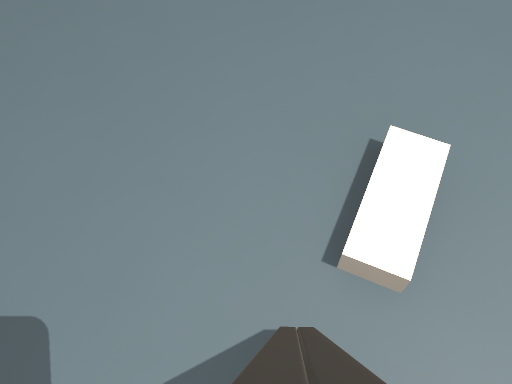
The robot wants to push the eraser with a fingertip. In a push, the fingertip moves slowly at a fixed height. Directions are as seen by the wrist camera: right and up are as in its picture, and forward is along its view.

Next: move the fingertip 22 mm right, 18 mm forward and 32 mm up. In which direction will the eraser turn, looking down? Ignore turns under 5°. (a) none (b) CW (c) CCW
b

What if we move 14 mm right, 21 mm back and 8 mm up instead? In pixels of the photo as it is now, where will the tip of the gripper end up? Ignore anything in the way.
(359, 344)

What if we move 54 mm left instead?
(108, 349)

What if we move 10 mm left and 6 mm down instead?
(260, 369)
